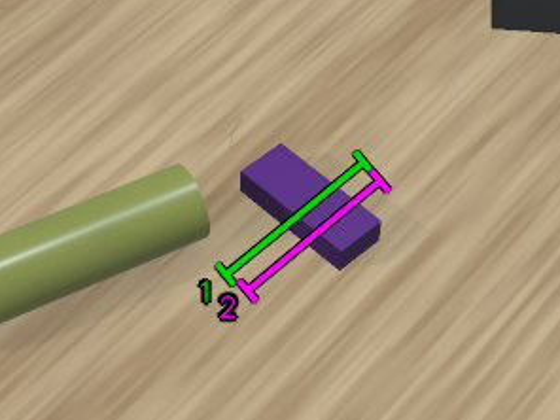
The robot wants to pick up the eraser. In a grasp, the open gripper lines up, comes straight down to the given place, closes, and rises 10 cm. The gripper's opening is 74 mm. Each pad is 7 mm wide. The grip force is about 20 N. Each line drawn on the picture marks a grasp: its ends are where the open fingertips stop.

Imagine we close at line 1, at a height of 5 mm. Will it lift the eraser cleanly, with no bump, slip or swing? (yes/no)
yes
